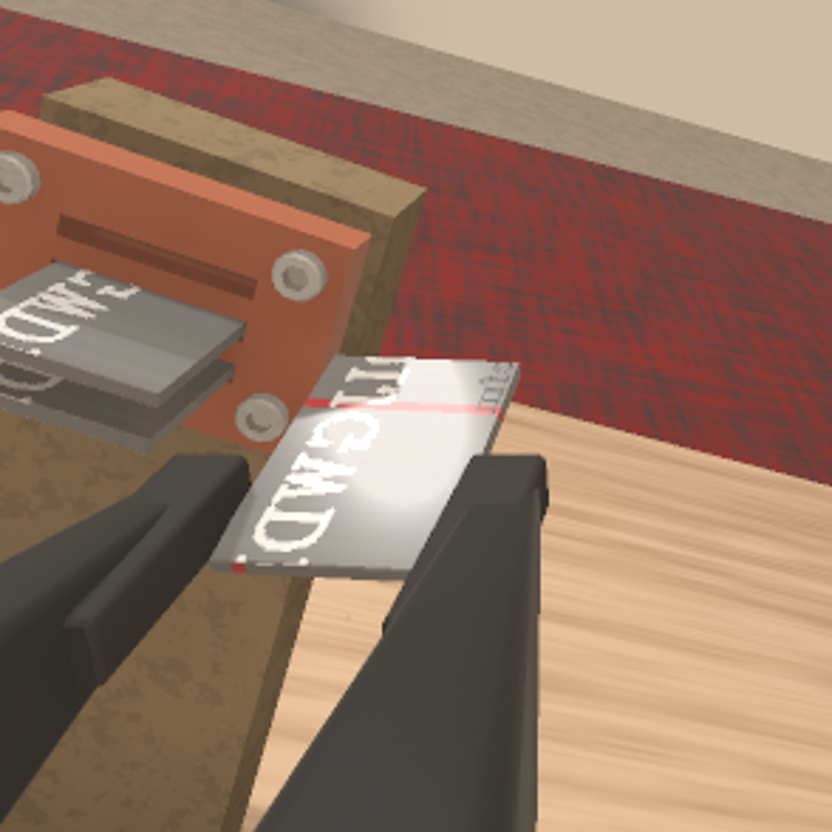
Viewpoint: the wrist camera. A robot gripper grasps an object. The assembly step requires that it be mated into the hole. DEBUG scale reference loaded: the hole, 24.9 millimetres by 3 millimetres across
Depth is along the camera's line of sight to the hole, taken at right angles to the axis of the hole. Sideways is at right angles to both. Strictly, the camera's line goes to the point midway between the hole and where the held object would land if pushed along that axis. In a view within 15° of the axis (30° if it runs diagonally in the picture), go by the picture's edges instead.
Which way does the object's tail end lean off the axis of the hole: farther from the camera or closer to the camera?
Farther
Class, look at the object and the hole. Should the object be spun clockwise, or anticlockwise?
clockwise
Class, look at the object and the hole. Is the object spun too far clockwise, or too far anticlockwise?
anticlockwise
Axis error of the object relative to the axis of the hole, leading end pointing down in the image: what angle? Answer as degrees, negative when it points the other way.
-9.7
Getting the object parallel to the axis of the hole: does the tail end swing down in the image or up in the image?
Up
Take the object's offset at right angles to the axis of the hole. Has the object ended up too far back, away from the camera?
No
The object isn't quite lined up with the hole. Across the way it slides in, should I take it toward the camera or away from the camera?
away
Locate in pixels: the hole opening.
(157, 257)
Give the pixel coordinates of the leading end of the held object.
(428, 364)
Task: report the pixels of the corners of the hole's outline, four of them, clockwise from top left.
(59, 213), (257, 280), (252, 300), (56, 235)
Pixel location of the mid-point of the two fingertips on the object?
(362, 480)
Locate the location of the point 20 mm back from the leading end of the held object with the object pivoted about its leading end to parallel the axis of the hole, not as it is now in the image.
(371, 442)
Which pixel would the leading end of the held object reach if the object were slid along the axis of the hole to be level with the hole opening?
(433, 357)
